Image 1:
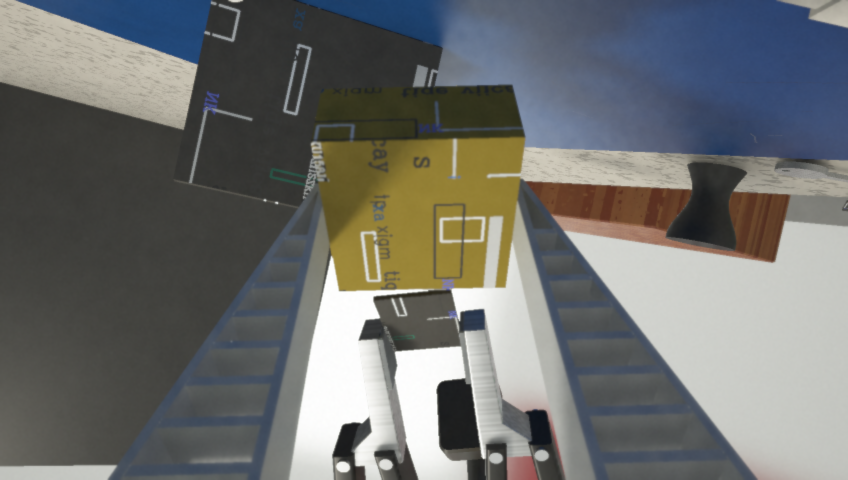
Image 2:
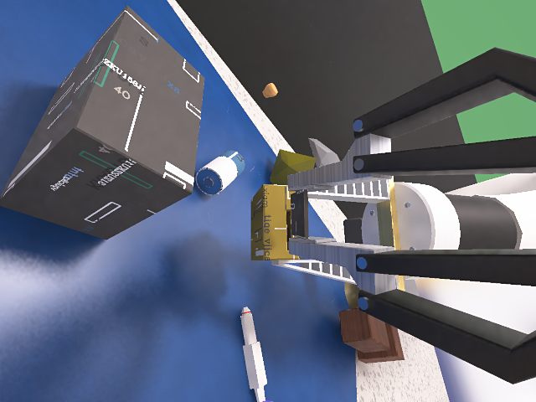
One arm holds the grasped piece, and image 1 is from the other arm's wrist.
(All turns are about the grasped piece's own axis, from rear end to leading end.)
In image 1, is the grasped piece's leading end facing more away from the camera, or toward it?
toward
